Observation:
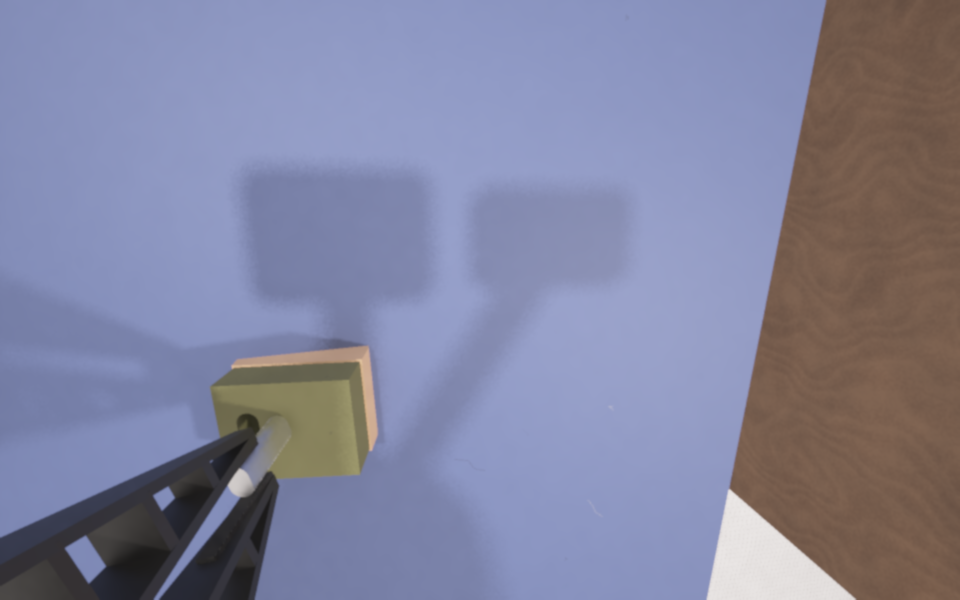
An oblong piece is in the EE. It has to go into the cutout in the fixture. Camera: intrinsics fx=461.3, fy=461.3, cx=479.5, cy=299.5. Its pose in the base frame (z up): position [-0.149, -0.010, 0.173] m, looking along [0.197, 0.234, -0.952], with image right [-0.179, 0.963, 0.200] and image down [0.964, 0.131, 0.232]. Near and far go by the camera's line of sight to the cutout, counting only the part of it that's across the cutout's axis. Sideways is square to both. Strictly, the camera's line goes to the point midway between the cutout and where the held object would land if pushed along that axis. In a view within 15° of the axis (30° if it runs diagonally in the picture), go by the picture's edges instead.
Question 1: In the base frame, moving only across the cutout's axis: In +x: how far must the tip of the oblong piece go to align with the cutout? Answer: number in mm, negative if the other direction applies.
+2
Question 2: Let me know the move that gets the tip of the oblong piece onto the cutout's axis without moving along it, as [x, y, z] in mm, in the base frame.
[2.3, -10.4, -1.9]
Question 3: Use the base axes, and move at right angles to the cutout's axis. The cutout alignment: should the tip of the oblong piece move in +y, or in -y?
-y
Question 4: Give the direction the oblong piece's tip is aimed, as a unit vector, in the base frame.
[-0.09, 0.19, -0.98]
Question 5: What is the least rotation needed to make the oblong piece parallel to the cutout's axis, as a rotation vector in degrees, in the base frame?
[-1, -3, 0]
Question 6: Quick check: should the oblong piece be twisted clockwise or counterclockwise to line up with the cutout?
clockwise
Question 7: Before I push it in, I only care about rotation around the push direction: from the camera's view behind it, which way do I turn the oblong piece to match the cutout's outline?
Clockwise
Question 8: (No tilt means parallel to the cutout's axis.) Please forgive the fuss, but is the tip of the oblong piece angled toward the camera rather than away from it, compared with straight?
Yes
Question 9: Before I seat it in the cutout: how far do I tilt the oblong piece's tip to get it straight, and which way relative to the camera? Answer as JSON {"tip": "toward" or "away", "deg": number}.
{"tip": "away", "deg": 3}
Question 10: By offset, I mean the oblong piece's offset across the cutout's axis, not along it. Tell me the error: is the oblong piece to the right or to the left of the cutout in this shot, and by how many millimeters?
To the right, 8 millimeters
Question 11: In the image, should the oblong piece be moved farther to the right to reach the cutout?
No
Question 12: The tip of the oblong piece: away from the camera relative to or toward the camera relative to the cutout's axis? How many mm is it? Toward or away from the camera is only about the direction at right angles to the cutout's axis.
7 mm toward
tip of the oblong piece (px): [279, 428]
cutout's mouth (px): [248, 427]
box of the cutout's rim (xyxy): [236, 413, 260, 441]
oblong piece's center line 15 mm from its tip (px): [258, 456]
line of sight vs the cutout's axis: 37 degrees
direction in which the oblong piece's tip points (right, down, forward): [0.00, -0.29, 0.96]
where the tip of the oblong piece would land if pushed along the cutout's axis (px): [281, 425]
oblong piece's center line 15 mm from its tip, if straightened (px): [259, 454]
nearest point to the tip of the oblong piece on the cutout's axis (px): [246, 429]
